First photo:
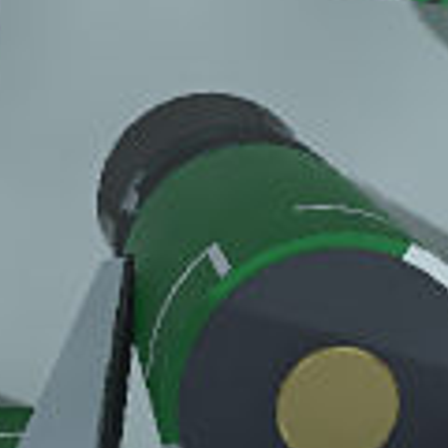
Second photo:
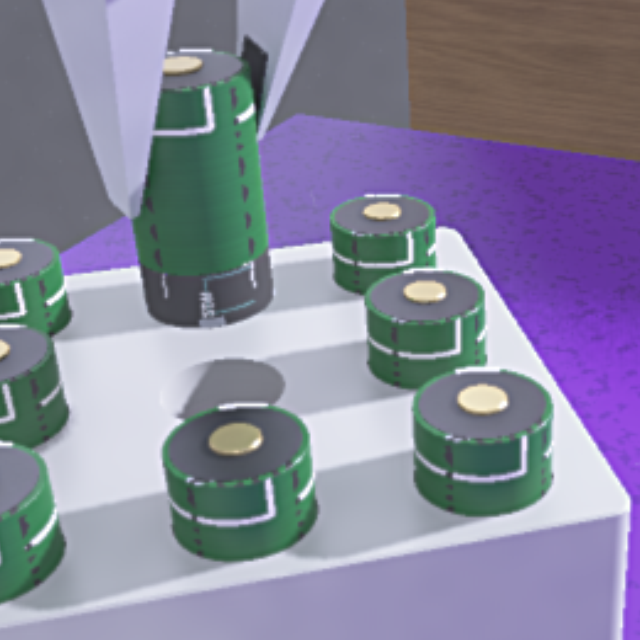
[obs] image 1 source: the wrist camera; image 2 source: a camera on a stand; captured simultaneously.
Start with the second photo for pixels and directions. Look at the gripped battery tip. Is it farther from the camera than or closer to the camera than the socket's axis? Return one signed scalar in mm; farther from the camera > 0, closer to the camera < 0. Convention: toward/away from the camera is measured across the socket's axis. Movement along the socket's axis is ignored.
0.1
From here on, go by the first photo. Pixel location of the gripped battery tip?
[235, 245]
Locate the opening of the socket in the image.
[207, 201]
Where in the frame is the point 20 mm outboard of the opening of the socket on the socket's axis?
[227, 232]
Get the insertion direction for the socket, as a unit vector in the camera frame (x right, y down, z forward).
[-0.20, -0.18, 0.96]
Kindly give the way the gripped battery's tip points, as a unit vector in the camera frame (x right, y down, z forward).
[-0.20, -0.18, 0.96]
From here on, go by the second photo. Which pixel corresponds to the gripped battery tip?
[210, 299]
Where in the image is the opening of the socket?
[222, 389]
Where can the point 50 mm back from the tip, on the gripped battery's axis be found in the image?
[184, 114]
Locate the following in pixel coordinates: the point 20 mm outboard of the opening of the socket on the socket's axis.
[214, 325]
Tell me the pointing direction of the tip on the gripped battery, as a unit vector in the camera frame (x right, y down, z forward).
[0.03, 0.87, 0.49]
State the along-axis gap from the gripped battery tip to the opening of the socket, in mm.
27.6 mm
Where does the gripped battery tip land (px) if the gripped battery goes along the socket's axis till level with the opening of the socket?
[222, 389]
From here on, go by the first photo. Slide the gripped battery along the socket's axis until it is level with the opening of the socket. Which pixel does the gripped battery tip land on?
[208, 201]
